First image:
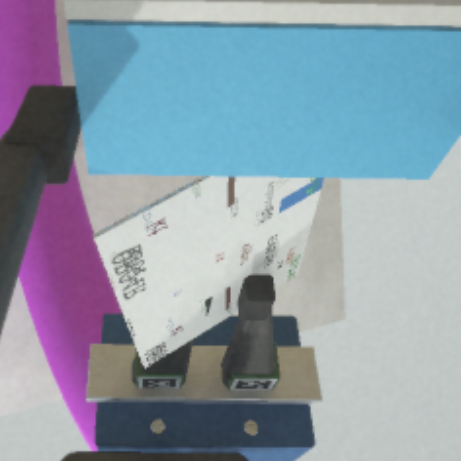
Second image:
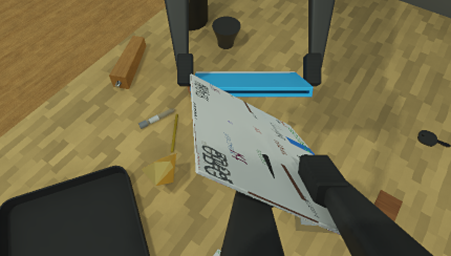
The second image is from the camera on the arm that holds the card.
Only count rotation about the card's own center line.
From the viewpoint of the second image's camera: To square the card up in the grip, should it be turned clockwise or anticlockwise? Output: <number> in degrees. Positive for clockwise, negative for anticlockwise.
-29

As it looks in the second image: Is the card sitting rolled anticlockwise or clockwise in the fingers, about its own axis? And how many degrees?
clockwise, 29°

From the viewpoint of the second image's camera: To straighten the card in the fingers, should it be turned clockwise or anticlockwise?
anticlockwise
